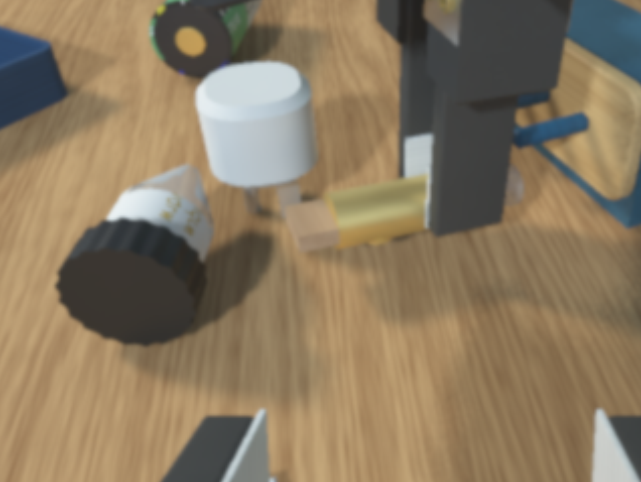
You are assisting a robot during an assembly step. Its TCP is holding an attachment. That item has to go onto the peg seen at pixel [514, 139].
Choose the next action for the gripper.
Swing the attachment's tail end 4 degrees down in the image, pivoting on its leading end. Move the attachment 12.1 mm up in the image and 5.3 mm towards the camera. Then push it straight on.

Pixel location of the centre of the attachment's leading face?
[513, 183]

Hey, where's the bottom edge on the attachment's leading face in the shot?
[518, 203]

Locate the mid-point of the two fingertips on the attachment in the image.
[447, 205]

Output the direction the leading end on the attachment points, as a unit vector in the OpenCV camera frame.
[0.92, -0.20, 0.34]

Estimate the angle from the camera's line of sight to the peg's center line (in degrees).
61 degrees

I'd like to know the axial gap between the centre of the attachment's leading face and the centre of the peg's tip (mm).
1.1 mm

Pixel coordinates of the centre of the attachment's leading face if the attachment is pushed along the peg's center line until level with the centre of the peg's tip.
[517, 182]
